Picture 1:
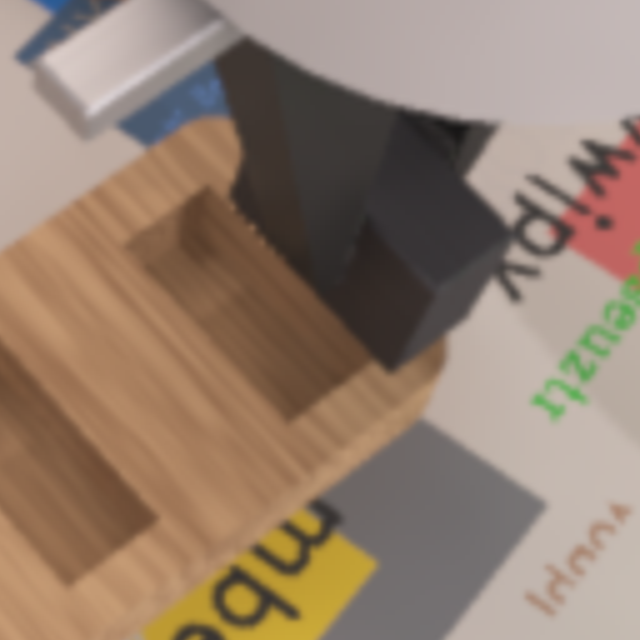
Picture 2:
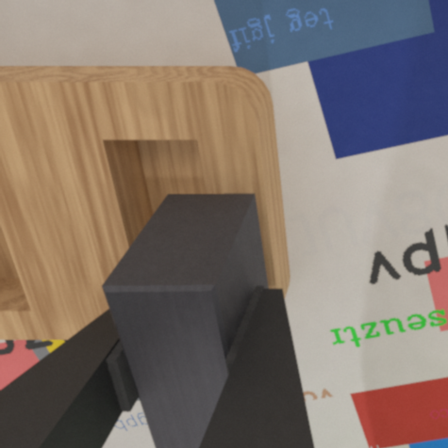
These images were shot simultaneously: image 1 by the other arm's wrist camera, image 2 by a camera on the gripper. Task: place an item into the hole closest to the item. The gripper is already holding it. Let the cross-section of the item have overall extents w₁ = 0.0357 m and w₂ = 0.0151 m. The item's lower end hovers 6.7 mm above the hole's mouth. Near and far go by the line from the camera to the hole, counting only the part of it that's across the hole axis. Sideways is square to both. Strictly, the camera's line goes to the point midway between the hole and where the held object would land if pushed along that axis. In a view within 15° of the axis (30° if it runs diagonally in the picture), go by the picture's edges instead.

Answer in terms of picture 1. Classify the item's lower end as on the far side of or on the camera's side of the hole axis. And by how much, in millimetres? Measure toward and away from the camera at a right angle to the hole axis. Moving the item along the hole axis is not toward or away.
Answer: Far side, 7.0 mm
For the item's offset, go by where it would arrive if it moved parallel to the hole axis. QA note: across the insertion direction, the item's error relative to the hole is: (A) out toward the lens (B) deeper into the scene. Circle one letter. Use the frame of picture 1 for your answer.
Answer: B
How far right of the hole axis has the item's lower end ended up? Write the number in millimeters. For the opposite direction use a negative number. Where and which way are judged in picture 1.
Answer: 12.1
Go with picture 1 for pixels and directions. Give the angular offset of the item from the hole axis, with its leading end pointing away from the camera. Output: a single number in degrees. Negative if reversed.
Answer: 1.3
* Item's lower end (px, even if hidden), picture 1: (344, 260)
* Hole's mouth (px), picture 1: (247, 301)
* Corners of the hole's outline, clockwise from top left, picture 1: (121, 245), (208, 184), (377, 358), (289, 424)
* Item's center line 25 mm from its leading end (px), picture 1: (383, 177)
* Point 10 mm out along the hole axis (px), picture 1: (255, 268)
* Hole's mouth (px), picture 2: (168, 231)
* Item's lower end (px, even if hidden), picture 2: (227, 275)
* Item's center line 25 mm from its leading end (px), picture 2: (188, 370)
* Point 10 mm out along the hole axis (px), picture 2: (148, 257)
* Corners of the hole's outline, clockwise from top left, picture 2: (102, 139), (197, 139), (225, 310), (144, 310)
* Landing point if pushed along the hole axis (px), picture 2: (236, 257)
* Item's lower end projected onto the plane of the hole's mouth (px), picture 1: (337, 282)
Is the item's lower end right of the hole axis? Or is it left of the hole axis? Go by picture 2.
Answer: Right
